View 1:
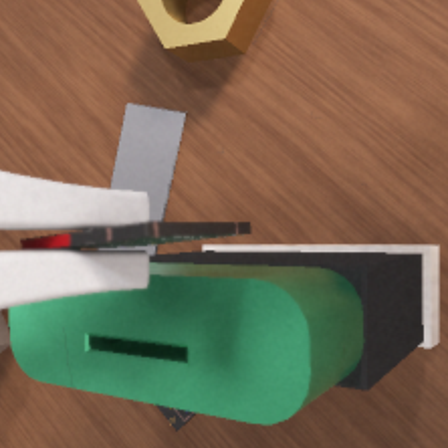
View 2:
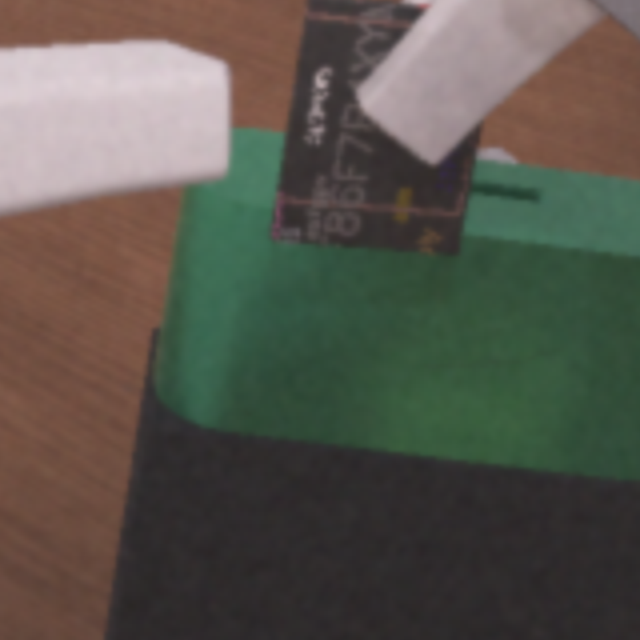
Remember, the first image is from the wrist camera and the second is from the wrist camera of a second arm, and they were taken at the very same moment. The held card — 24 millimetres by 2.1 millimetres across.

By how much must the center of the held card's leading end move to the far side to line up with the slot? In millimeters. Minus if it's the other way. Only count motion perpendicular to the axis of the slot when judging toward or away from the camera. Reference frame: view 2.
26
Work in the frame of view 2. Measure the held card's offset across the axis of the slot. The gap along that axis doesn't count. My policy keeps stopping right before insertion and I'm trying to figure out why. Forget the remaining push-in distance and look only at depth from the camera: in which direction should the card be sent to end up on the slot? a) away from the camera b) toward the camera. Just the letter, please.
a
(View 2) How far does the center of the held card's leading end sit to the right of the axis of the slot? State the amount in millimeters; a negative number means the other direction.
-10
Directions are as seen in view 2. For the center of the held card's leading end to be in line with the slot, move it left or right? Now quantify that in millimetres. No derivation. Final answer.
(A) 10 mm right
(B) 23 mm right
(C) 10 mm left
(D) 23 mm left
A
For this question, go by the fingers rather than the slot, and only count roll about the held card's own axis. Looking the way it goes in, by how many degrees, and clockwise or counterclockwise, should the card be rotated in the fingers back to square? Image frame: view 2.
It should be rotated 5.6° clockwise back to square.
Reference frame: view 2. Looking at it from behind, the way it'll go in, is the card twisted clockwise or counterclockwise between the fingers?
counterclockwise
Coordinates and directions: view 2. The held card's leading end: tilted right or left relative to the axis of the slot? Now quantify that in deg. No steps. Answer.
0.4° right
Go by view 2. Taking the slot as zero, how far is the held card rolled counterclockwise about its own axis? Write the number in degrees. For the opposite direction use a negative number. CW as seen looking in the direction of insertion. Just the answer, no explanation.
5.6
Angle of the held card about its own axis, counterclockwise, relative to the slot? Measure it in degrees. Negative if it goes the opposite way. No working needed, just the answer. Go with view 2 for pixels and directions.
5.6
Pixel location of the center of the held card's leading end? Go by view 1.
(193, 234)
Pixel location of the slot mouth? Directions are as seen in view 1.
(133, 349)
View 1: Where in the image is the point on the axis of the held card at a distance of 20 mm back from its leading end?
(128, 236)
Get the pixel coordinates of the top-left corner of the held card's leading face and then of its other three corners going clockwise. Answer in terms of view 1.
(141, 235), (250, 221), (252, 233), (142, 246)
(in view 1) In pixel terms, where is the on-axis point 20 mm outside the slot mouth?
(64, 369)
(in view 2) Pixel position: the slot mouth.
(452, 184)
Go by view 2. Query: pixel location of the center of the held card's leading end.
(364, 245)
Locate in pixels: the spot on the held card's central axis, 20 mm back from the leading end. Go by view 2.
(389, 96)
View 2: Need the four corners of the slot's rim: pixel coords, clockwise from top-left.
(363, 168), (538, 191), (542, 200), (365, 177)
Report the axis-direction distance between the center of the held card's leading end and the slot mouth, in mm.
0
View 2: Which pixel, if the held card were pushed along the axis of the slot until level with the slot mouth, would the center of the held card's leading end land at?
(363, 247)
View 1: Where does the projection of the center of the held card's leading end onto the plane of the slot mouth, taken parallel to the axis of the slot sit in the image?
(193, 234)
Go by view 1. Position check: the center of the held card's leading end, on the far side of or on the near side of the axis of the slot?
near side
